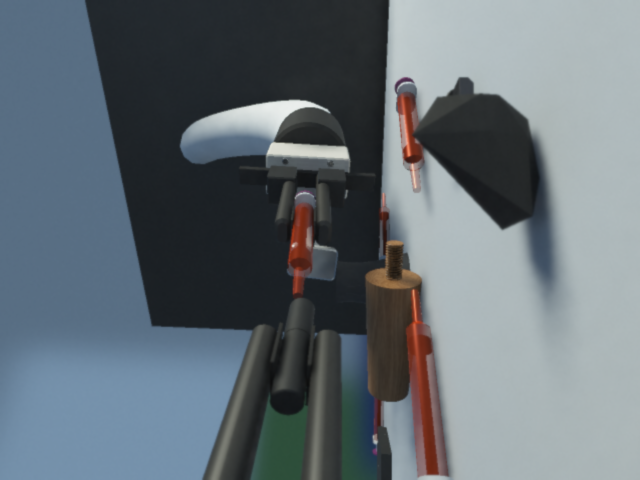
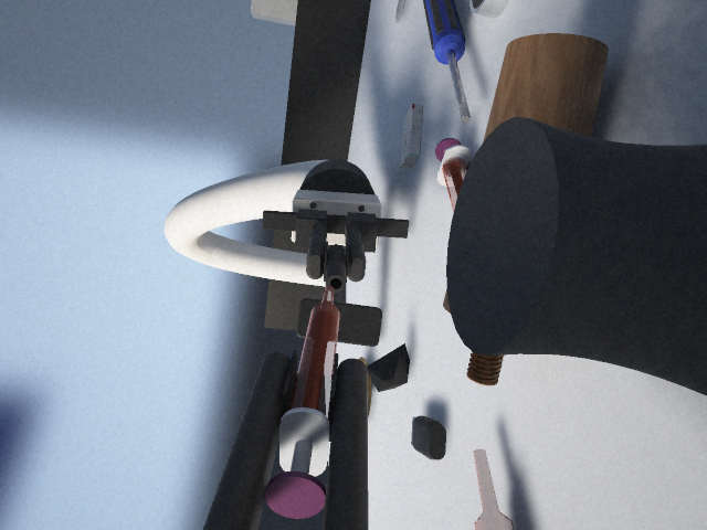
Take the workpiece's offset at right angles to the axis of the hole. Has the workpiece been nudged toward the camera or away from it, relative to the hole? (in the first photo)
Away from it
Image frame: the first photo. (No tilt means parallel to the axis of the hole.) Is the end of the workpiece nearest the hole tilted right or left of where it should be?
right
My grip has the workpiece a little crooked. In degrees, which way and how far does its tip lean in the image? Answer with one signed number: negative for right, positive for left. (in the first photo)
-3.7°
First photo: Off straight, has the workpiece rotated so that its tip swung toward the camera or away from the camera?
Away from the camera
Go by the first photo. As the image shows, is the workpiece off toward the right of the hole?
No
